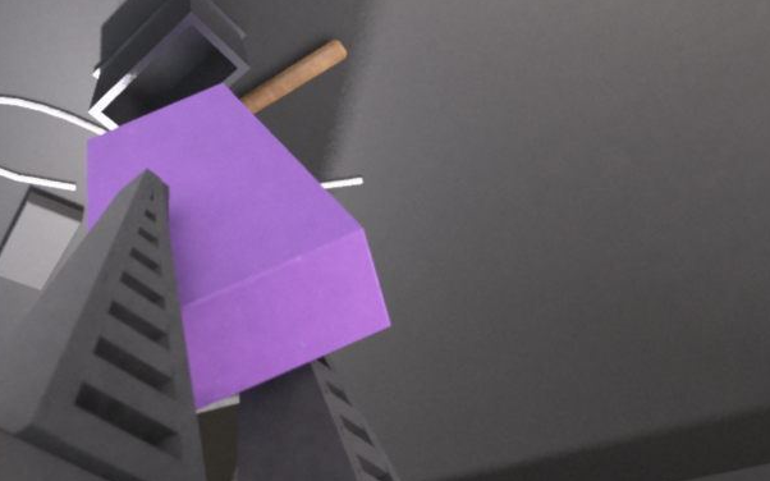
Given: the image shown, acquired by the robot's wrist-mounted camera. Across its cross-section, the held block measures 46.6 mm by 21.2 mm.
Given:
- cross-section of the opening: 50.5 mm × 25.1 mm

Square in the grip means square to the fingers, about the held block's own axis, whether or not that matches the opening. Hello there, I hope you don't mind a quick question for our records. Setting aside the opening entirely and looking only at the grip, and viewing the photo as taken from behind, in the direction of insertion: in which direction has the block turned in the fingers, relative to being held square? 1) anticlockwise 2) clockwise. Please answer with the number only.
2

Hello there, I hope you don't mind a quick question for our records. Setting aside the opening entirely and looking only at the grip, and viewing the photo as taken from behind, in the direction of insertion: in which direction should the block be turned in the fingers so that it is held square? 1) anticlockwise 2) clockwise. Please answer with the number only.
1

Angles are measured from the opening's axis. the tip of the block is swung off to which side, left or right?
left

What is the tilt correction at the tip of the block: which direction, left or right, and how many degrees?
Right, 8.9°

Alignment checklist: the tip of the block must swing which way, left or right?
right

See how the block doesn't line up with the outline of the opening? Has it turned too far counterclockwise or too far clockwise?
clockwise

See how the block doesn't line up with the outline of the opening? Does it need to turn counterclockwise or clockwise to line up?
counterclockwise

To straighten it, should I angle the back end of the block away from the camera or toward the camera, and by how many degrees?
Away from the camera, 11.4 degrees

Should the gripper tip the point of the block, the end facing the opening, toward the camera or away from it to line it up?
Toward the camera

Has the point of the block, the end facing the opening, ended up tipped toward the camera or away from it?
Away from it
